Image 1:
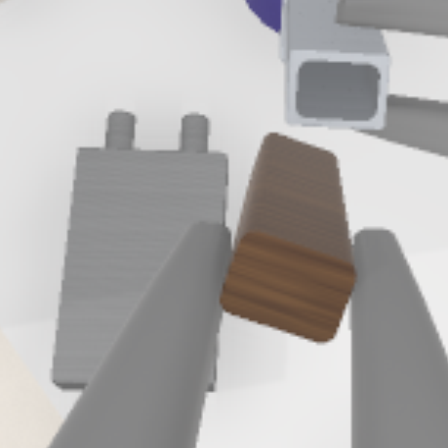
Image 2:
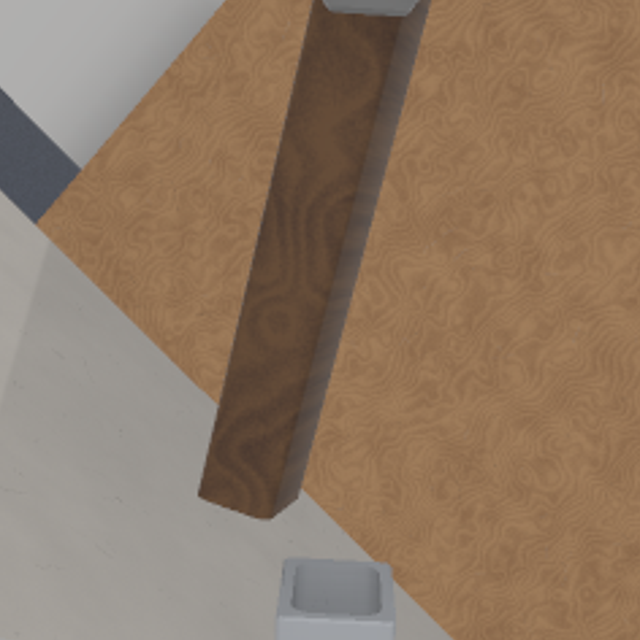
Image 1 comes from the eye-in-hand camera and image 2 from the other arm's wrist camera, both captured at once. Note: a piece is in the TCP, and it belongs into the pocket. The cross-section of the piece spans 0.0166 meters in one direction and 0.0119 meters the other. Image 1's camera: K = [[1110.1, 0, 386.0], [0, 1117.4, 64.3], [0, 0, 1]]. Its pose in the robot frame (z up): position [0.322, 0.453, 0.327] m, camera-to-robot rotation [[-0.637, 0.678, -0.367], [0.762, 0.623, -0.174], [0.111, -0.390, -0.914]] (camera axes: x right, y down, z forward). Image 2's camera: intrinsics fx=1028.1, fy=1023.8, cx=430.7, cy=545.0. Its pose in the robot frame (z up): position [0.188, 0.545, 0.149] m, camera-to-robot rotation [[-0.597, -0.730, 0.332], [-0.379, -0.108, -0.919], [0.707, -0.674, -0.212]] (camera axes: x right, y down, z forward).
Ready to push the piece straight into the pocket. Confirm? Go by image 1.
Not yet. Swing the piece's tail end 11 degrees away from the viewer, pivoting on its tip. Roll it 16 degrees anticlockwise, as seen from its tail end. Shift the piece 11 mm to the right and 13 mm toward the viewer. Then push it straight in.

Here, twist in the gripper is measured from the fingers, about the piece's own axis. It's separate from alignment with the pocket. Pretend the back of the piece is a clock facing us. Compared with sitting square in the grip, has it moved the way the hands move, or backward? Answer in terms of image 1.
It has moved the way the hands move, 17°.
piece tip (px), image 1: (294,168)
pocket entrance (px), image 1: (337,91)
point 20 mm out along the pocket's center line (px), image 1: (342,122)
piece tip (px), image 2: (249,496)
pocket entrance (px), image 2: (337,587)
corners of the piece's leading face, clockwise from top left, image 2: (192,496), (233,472), (301,496), (267,522)
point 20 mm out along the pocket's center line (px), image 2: (346,463)
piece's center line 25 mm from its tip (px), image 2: (288,340)
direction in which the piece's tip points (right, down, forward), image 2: [-0.29, 0.90, 0.32]
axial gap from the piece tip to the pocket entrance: 11 mm
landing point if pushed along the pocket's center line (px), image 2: (247,559)
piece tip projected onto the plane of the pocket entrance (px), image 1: (293,150)

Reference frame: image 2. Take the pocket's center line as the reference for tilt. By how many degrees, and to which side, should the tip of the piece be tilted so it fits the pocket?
11° to the right

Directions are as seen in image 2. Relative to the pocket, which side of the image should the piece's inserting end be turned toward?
Right
